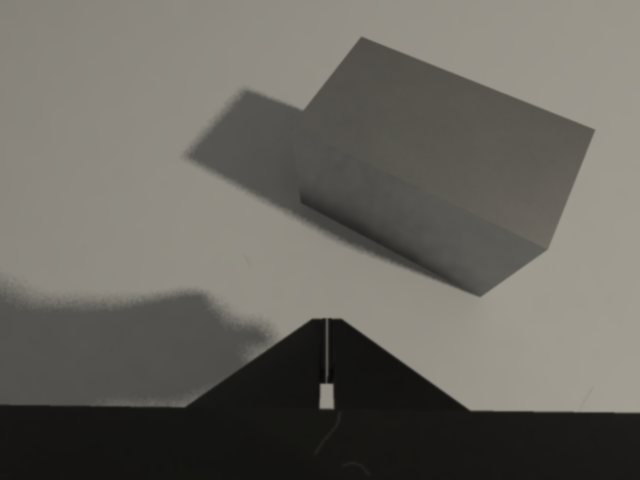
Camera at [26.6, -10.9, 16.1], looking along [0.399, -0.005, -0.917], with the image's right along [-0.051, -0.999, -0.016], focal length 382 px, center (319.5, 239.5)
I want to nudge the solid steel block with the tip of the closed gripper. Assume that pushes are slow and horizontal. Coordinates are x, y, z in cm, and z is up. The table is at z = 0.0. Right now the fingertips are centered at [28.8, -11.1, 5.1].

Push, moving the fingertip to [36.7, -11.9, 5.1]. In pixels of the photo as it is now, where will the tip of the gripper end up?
[337, 110]

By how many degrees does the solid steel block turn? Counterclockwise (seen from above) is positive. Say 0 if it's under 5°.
-21
